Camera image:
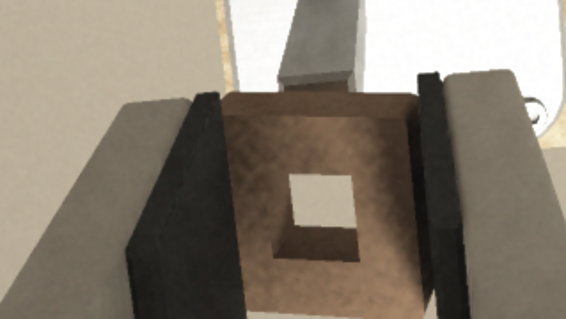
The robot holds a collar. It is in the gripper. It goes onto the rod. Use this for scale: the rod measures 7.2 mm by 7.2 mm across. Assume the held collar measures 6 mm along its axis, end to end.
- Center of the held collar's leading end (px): (331, 186)
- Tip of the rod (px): (318, 113)
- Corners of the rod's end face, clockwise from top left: (283, 85), (347, 80), (353, 140), (290, 146)
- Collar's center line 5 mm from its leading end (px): (313, 214)
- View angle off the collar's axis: 33 degrees
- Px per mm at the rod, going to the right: 10.9
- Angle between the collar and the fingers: 15 degrees
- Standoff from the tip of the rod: 4.3 mm
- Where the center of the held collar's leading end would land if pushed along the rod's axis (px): (333, 165)
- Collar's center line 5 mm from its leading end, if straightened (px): (328, 213)
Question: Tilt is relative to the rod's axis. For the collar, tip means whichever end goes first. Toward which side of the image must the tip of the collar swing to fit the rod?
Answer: Left
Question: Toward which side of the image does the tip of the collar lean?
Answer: Right
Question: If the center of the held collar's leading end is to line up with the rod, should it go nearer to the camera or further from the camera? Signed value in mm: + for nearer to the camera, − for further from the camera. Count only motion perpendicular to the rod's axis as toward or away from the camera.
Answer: 4.9
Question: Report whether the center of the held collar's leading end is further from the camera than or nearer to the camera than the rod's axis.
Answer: Further
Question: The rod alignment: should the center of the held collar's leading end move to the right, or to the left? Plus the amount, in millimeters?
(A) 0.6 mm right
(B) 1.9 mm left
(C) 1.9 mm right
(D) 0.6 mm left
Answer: B
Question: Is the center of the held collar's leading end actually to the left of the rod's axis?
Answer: No
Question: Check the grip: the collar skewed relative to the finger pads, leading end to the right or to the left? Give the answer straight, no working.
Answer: Right
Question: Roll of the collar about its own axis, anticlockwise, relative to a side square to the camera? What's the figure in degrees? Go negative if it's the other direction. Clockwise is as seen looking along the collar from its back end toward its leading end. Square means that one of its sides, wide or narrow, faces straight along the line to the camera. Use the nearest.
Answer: 36
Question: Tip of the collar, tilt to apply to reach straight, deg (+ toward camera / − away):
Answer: -4°
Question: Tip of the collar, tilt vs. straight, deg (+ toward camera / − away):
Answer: 4°
